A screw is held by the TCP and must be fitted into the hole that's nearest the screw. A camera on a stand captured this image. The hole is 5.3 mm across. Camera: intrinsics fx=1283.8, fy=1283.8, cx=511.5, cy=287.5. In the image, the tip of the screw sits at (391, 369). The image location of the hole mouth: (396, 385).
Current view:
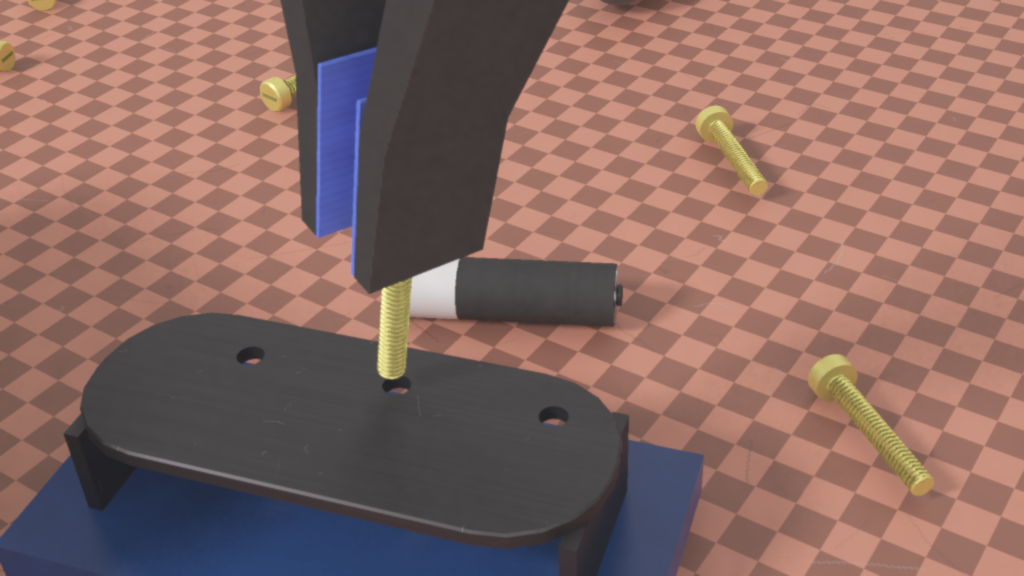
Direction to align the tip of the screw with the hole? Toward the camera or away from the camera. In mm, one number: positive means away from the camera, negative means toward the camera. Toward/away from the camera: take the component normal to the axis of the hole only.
1
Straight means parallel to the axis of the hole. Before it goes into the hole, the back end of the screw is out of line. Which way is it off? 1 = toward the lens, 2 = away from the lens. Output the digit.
1
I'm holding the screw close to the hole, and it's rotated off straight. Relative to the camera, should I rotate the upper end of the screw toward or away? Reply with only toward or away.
away
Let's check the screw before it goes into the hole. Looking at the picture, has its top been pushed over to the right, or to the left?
Right
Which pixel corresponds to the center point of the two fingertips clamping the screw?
(392, 234)
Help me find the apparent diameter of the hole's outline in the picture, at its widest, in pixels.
29 px
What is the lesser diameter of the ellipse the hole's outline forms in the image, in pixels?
19 px
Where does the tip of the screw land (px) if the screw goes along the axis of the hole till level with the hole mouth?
(393, 387)
